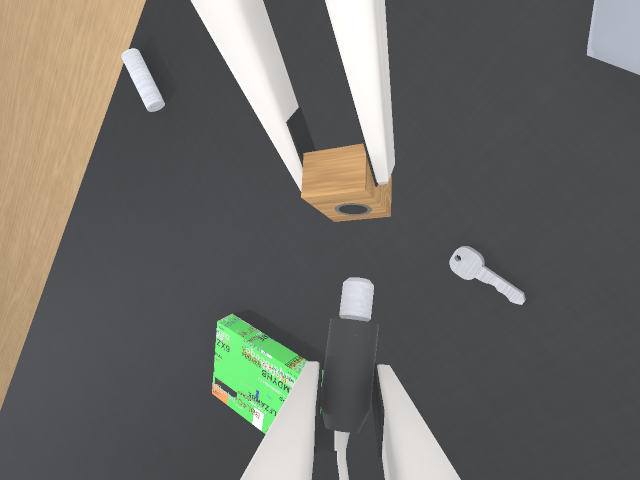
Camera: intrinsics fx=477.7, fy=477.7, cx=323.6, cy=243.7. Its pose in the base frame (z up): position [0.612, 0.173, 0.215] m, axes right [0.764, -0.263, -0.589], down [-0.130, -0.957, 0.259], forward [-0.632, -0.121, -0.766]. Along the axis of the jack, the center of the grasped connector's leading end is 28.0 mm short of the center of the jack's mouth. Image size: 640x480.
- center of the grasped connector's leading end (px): (359, 279)
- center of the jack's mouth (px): (353, 209)
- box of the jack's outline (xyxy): [338, 204, 367, 214]
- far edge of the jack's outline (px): (353, 214)
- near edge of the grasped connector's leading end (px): (359, 277)
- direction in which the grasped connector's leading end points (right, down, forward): [0.13, -0.96, 0.25]
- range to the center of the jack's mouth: 17.6 cm
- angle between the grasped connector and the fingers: 64 degrees
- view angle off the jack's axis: 71 degrees
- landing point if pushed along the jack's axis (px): (361, 199)
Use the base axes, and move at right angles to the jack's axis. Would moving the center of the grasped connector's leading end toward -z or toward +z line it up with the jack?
-z
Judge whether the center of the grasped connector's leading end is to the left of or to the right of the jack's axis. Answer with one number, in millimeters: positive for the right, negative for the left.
2.8
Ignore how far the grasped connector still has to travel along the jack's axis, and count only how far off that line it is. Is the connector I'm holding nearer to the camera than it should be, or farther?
It's nearer than it should be.
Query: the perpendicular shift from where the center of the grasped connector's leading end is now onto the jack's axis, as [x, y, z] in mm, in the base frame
[-8.7, -3.3, -6.2]
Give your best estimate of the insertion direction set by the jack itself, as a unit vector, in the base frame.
[0.00, 0.88, -0.47]
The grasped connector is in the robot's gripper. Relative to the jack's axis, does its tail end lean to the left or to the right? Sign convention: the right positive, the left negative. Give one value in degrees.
-5
